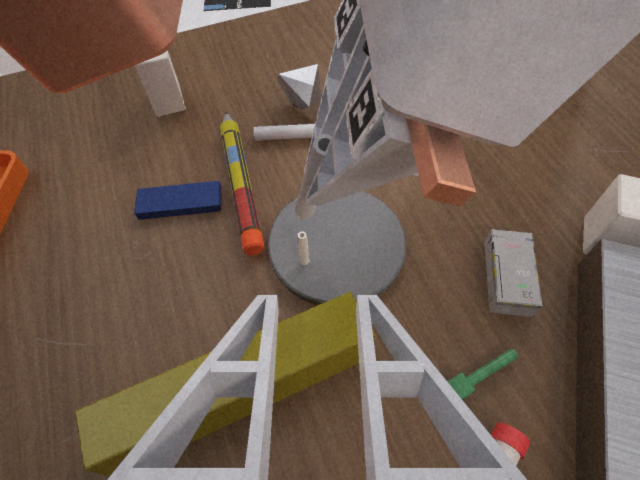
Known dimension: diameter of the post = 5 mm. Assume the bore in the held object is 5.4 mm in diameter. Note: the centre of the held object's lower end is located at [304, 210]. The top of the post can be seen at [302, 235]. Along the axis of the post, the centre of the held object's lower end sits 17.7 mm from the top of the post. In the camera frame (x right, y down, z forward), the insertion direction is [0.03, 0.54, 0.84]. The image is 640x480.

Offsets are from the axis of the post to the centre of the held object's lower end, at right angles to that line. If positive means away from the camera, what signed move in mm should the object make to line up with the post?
-1.1 mm
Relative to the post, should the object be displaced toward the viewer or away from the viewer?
Toward the viewer
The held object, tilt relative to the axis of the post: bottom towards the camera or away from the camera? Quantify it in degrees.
Away, 12 degrees
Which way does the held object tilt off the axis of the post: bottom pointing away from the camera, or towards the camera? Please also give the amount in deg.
Away, 12 degrees
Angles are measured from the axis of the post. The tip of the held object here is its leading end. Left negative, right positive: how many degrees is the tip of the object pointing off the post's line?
-10°
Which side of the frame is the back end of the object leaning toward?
Right
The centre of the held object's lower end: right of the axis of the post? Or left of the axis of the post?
Right
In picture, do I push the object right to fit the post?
No
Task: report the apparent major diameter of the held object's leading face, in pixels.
19 px
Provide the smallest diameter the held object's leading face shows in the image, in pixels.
17 px
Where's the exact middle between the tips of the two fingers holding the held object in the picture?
[310, 186]
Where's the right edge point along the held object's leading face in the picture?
[313, 210]
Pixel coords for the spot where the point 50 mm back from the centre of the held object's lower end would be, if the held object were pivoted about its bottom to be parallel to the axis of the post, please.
[296, 122]
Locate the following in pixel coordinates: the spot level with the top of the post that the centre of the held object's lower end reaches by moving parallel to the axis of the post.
[306, 232]
